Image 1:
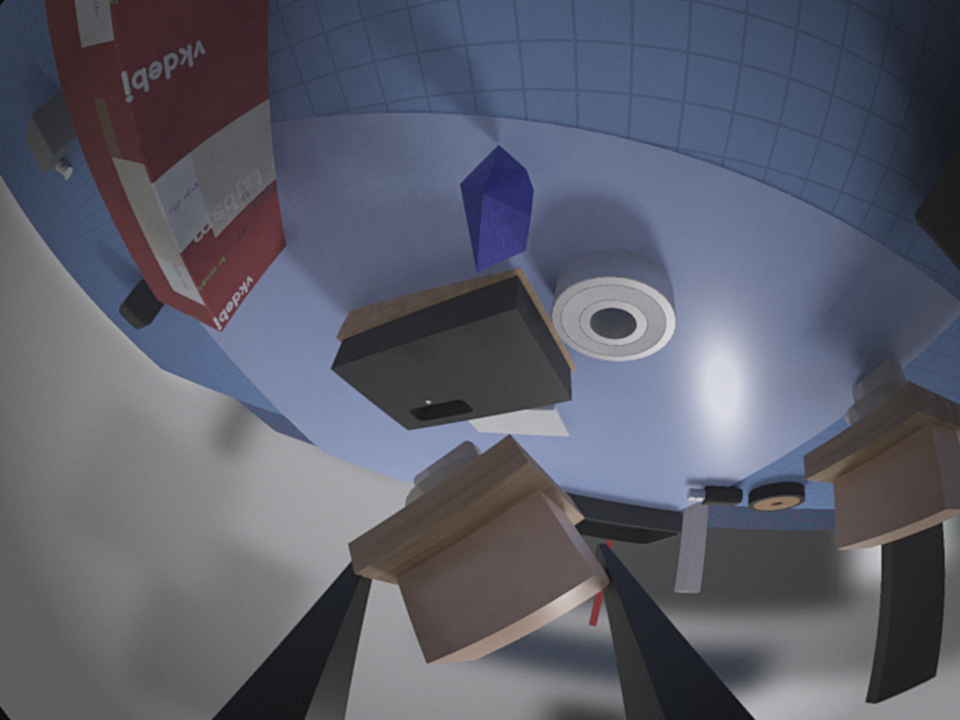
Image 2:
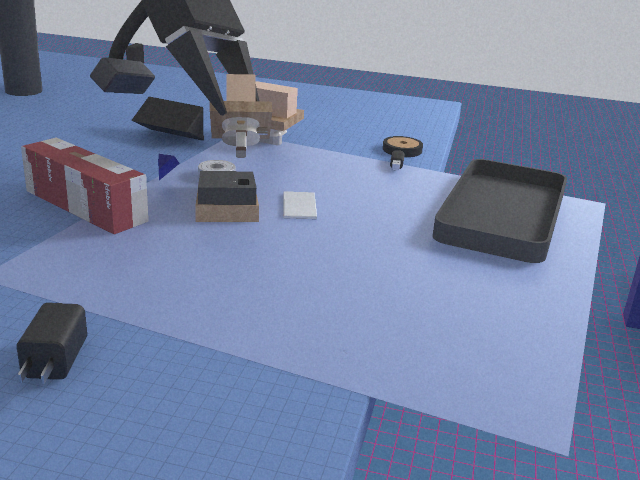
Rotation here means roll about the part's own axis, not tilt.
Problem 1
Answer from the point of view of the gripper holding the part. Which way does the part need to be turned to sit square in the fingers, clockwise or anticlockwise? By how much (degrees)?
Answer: clockwise, 30 degrees
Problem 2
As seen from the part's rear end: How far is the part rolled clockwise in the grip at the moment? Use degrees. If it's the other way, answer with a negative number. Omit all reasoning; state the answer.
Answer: -30
